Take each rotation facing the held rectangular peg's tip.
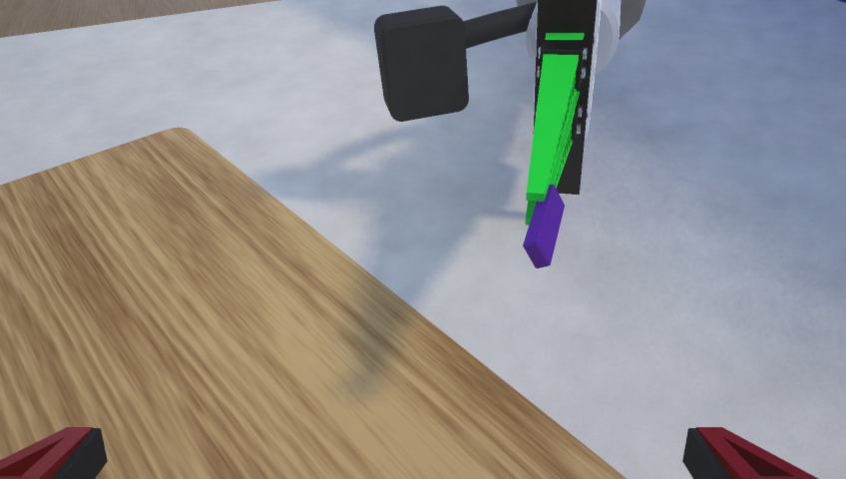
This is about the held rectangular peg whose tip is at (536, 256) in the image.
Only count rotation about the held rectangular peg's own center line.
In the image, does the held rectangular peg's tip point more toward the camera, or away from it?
toward
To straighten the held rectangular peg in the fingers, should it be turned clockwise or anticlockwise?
clockwise
